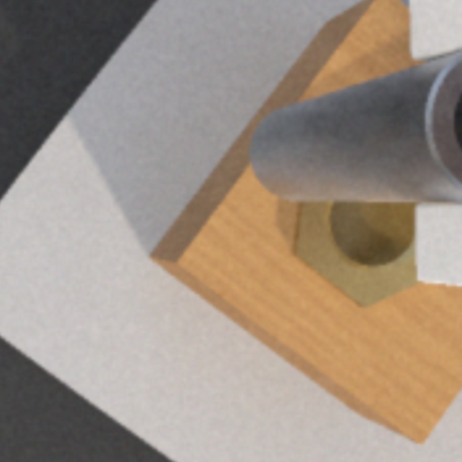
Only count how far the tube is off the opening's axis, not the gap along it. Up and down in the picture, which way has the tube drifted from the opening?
Up
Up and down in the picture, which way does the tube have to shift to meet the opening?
Down
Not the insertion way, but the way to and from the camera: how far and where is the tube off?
18 mm too close to the camera
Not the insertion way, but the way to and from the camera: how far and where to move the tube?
18 mm farther from the camera
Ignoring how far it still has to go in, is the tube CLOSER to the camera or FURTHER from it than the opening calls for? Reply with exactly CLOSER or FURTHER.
CLOSER
